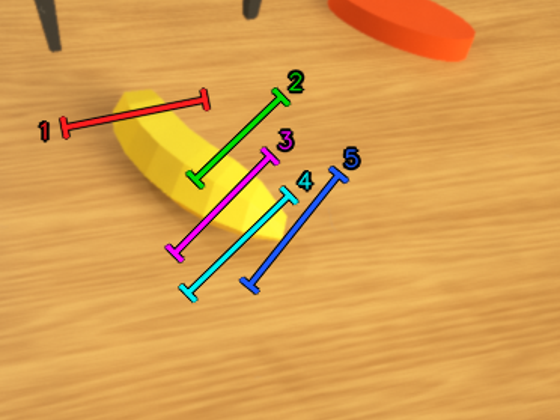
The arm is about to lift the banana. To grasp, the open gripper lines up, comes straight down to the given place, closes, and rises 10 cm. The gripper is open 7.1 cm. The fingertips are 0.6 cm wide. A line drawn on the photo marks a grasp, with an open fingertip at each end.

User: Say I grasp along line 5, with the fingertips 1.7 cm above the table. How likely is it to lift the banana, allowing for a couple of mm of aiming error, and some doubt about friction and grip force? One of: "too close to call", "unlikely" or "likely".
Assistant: unlikely
